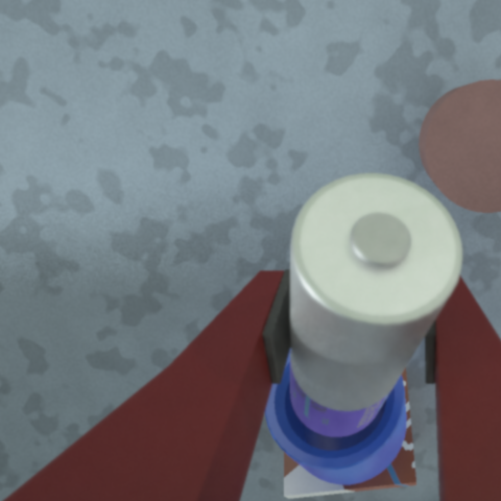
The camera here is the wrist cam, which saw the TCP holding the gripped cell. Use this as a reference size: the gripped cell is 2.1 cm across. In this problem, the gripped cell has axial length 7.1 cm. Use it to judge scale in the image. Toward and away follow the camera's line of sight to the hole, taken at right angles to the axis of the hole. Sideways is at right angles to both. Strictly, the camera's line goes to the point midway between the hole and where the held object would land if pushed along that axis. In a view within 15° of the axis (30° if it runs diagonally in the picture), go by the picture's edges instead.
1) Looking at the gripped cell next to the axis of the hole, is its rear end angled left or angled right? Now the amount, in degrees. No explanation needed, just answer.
10 deg right
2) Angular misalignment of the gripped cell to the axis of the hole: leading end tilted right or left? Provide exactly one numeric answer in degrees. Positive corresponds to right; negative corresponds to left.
-10
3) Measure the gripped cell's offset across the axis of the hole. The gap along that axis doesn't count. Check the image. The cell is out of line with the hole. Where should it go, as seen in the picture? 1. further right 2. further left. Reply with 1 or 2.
2
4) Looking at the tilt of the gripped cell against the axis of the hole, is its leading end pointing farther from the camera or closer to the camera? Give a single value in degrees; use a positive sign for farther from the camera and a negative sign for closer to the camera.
6
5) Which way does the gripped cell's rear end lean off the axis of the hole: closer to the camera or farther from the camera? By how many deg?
6 deg closer
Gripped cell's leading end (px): [337, 390]
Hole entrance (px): [334, 396]
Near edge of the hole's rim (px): [356, 442]
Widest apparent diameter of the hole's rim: 105 px
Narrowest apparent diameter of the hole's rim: 98 px
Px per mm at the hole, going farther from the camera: 4.2
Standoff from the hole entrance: 2.9 mm
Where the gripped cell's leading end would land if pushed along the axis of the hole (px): [339, 393]
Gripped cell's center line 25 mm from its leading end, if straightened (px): [321, 355]
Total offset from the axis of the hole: 1.2 mm
